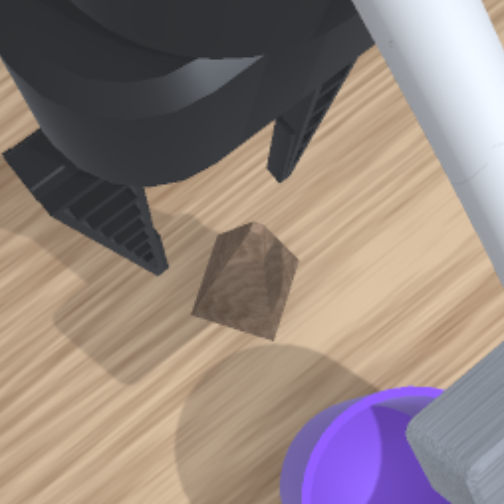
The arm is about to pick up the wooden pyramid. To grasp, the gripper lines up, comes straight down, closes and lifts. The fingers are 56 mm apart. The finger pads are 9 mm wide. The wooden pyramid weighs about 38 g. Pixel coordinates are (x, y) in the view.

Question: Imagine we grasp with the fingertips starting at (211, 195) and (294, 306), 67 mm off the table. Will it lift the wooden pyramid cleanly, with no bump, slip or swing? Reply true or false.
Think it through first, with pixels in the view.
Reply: Way in: clear.
The fingers overlap it by 25 mm from their tips.
Width at the pads: 19 mm
Once gripped, the pads press on it about 15° from head-on.
Weight: about 38 g
Center of mass: (247, 274), 0 mm horizontally from the middle of where it's gripped
The pads can hold that.
Answer: true
